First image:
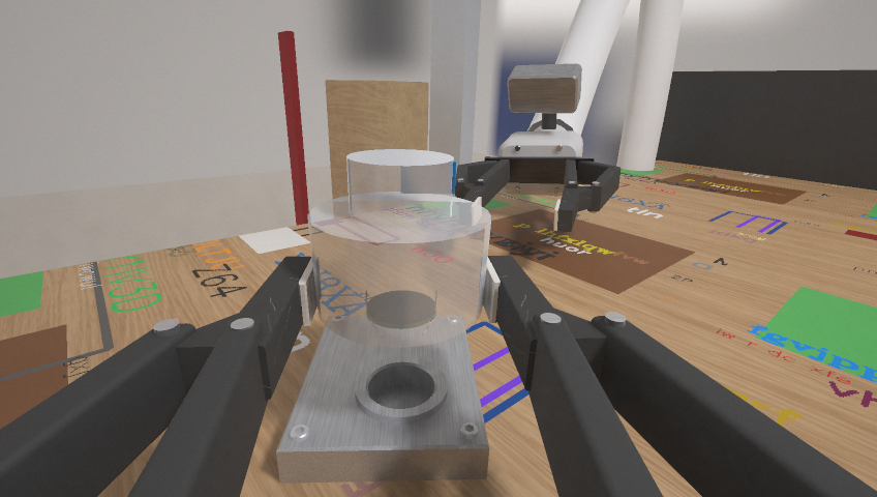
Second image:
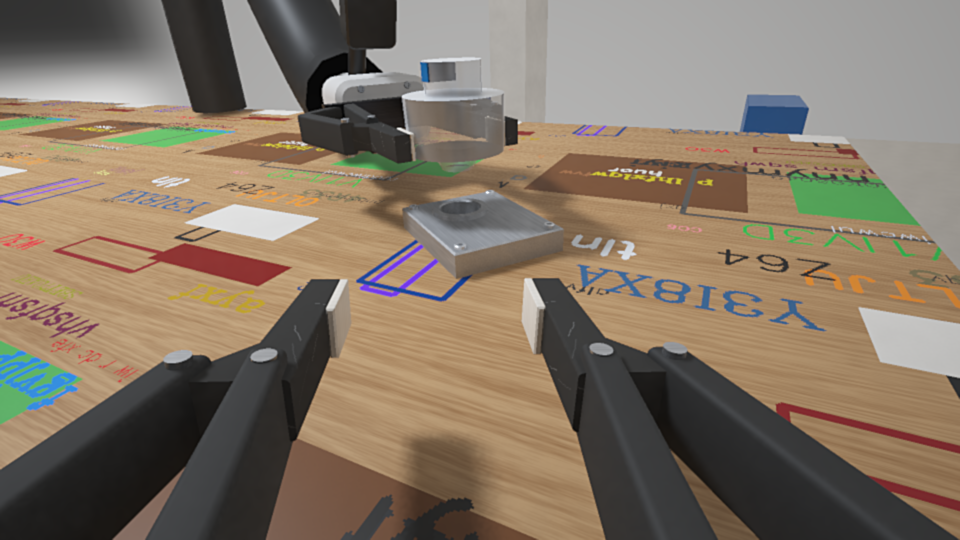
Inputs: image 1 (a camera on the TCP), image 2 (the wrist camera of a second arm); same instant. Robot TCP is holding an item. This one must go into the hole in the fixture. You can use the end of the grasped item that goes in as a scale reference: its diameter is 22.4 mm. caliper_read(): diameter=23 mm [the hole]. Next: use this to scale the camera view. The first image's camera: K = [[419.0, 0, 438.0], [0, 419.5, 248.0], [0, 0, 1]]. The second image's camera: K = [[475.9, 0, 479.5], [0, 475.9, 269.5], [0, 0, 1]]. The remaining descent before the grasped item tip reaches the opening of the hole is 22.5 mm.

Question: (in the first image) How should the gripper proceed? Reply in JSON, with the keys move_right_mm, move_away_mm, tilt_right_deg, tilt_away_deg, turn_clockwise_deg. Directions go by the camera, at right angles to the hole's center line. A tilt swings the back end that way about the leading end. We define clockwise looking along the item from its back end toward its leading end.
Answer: {"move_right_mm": 0.0, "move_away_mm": 0.0, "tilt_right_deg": 0, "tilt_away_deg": 0, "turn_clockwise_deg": 0}
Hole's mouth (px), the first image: (401, 383)
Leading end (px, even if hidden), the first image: (401, 327)
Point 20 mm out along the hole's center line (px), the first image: (401, 333)
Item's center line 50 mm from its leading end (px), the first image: (401, 174)
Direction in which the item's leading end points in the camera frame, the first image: [-0.03, 0.93, 0.36]
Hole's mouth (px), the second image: (459, 206)
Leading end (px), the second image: (457, 168)
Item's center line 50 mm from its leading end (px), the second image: (452, 70)
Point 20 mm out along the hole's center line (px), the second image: (457, 172)
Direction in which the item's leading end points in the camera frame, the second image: [0.04, 0.89, 0.45]
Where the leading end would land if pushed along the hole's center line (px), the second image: (459, 206)
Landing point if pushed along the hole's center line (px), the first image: (401, 383)

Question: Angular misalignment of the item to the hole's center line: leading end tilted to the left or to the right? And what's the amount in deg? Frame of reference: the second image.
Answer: 0°
